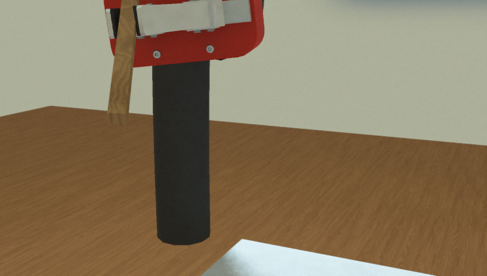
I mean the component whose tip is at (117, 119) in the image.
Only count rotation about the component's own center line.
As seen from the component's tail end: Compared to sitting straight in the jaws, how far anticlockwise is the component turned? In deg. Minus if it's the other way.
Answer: 15
